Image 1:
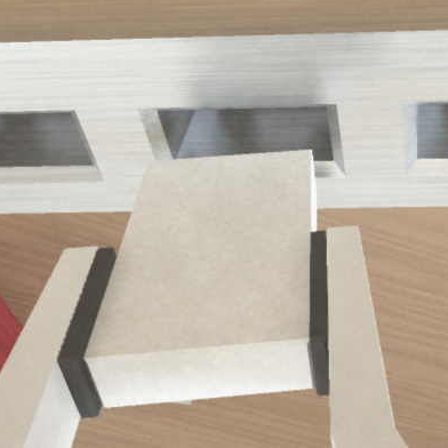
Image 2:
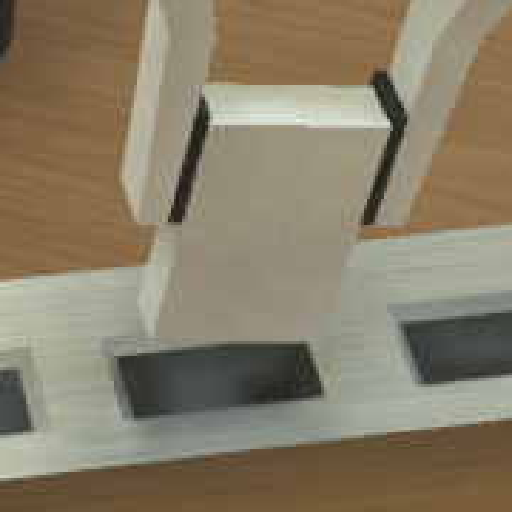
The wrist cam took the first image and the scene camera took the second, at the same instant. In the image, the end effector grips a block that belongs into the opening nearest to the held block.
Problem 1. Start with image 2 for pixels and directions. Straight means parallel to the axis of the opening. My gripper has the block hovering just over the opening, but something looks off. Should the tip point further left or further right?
Further right.

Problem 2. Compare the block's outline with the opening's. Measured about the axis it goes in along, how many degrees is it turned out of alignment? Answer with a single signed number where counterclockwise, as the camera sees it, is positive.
-2 degrees

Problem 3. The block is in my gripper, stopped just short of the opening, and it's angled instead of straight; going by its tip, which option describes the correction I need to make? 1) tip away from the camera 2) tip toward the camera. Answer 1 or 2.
1

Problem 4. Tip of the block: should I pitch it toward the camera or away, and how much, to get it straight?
Away, 8°
